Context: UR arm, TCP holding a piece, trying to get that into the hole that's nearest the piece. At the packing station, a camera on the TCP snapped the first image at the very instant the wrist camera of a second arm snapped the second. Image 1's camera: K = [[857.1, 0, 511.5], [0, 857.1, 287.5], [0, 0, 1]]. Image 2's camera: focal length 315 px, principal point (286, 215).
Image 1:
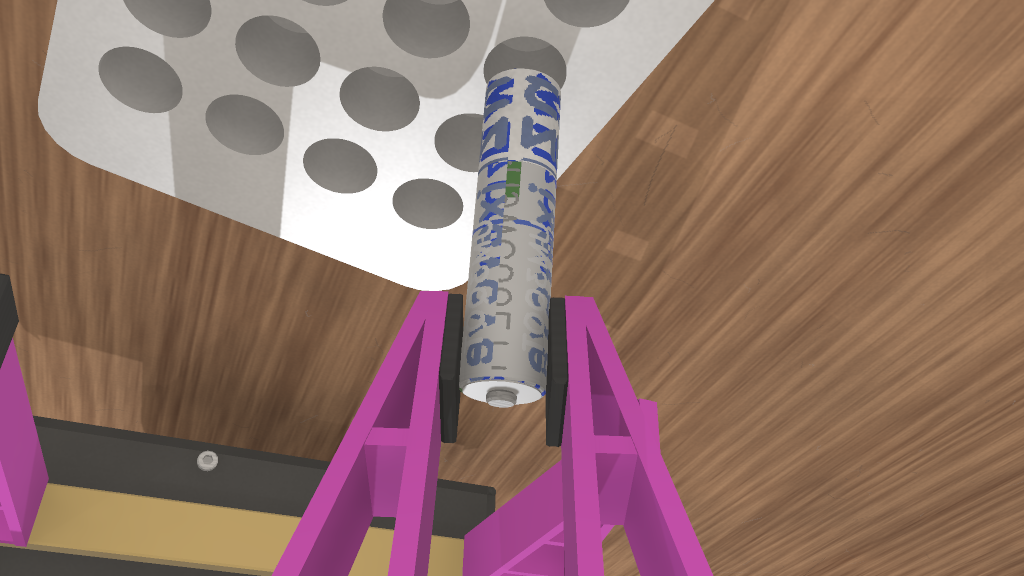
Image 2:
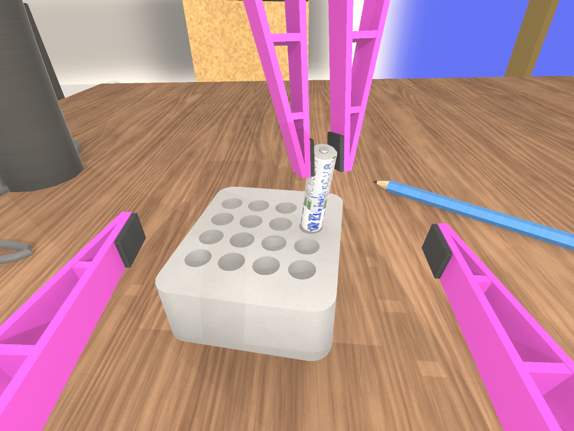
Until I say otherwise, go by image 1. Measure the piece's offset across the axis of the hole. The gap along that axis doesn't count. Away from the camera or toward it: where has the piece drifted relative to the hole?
Away from it
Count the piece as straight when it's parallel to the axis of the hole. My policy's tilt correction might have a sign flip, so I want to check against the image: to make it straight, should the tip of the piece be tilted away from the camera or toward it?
The tip should be tilted away from the camera.
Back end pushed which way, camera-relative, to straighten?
Toward the camera.
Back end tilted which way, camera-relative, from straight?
Away from the camera.
